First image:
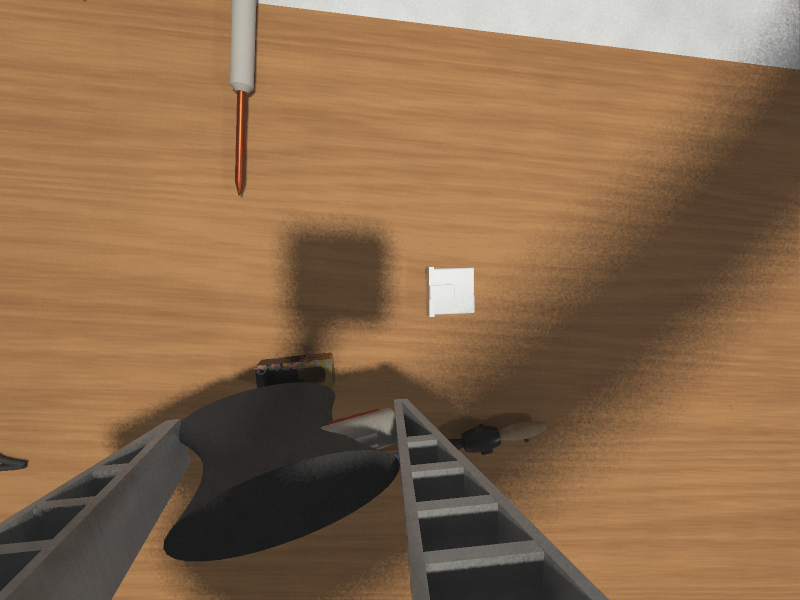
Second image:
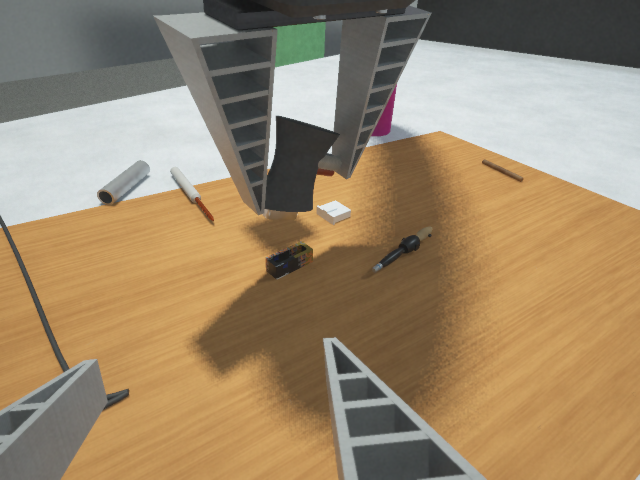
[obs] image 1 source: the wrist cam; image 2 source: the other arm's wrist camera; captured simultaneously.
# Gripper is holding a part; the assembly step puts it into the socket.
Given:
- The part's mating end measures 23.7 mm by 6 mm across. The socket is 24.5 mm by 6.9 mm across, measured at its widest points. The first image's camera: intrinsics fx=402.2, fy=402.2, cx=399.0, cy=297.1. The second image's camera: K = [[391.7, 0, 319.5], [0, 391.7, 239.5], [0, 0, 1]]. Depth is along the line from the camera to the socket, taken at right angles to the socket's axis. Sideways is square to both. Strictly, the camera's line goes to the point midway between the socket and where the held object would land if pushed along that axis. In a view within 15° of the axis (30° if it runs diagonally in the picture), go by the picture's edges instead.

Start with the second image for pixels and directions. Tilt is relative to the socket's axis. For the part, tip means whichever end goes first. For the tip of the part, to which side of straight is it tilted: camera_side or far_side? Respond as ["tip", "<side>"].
["tip", "camera_side"]
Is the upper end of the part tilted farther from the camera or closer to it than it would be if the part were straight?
farther
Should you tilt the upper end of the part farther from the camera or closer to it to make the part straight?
closer
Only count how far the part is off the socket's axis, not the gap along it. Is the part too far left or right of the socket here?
left
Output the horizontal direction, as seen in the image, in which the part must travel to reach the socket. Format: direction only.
right
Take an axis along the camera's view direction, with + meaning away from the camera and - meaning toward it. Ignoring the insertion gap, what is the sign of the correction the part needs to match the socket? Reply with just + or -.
+
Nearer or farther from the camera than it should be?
nearer
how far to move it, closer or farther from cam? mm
farther, 3.2 mm
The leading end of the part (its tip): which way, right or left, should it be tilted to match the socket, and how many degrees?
Right, 19°
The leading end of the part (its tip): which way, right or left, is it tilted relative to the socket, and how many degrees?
Left, 19°
